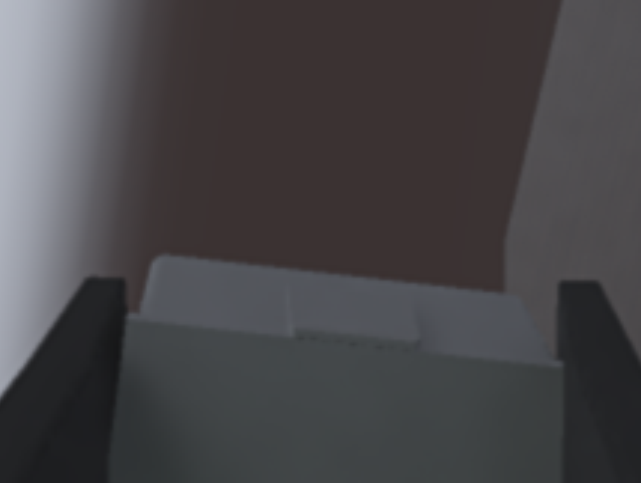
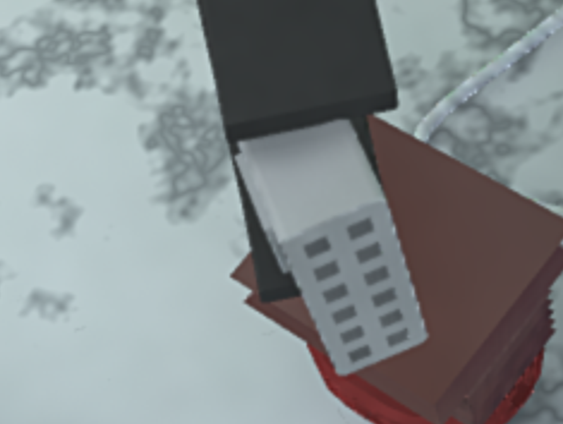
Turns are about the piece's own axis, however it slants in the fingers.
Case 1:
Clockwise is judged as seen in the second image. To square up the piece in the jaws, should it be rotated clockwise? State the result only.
Yes
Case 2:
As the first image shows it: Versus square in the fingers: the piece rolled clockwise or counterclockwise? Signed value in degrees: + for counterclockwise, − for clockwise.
-7
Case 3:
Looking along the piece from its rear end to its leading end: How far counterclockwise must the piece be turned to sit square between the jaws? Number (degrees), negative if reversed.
7
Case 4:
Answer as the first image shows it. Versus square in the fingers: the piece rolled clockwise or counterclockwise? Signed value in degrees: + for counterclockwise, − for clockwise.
-7
